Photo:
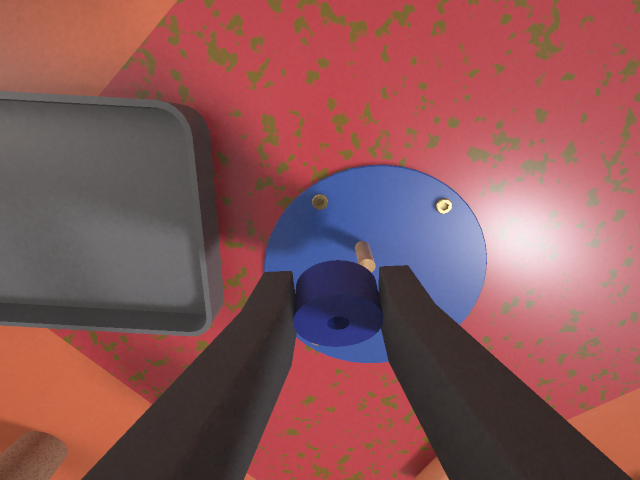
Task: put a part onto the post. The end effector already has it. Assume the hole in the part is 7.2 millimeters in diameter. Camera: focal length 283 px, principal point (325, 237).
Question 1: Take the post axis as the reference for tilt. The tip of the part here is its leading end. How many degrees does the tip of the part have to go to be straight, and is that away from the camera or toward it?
19.2°, away from the camera

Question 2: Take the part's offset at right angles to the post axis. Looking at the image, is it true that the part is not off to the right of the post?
Yes
